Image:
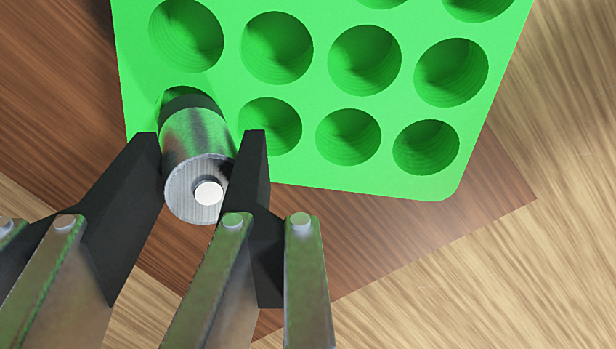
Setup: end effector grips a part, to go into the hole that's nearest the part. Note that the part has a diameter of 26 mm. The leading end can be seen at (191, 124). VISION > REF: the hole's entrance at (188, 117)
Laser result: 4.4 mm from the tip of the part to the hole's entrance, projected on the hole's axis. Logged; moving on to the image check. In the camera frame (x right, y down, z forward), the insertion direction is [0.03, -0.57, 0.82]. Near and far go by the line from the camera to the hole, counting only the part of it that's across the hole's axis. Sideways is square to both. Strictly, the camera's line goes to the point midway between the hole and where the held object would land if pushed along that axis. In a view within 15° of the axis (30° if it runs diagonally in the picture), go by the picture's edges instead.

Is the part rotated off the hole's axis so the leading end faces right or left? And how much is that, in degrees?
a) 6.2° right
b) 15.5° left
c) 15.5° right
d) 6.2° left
b
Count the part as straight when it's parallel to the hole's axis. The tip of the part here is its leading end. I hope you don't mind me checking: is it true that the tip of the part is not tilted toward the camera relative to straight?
Yes
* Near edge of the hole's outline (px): (202, 90)
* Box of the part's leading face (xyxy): [157, 93, 224, 153]
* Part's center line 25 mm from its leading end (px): (199, 153)
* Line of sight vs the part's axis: 24.7°
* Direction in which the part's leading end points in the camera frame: [-0.32, -0.50, 0.80]
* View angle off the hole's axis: 31.9°
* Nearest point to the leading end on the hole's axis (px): (185, 122)
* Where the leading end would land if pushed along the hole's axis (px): (194, 119)
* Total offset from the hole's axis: 2.5 mm
